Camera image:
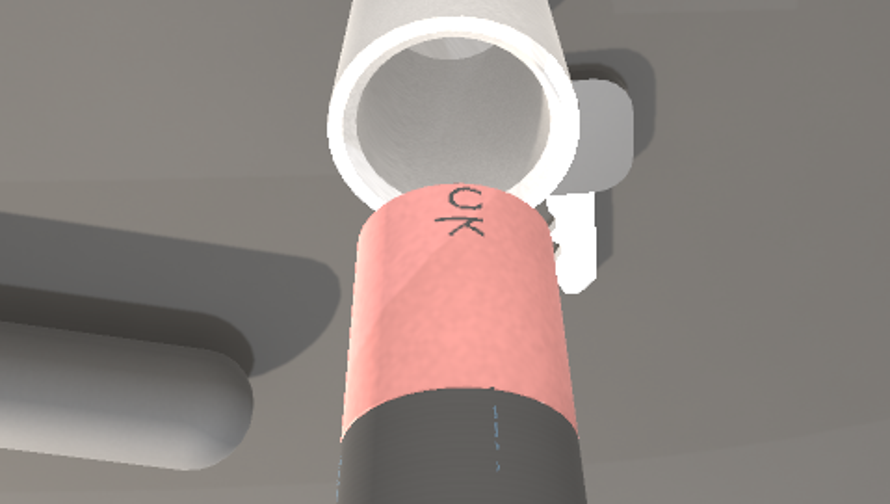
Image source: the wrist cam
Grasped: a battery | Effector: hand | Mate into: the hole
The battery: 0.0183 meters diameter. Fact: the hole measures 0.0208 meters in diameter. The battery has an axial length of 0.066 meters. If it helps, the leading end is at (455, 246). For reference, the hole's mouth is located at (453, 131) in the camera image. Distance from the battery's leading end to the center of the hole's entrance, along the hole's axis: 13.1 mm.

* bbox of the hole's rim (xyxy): [355, 42, 551, 212]
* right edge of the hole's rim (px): (552, 128)
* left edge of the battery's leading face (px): (358, 249)
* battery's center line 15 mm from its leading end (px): (458, 394)
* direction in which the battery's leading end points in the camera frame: [-0.02, -0.64, 0.77]
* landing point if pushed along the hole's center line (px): (452, 169)
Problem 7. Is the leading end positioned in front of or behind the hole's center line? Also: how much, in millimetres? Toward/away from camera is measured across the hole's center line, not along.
4.7 mm behind
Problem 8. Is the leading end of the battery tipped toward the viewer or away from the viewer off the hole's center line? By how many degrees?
13° toward
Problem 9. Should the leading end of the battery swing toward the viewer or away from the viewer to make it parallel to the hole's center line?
away
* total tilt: 13°
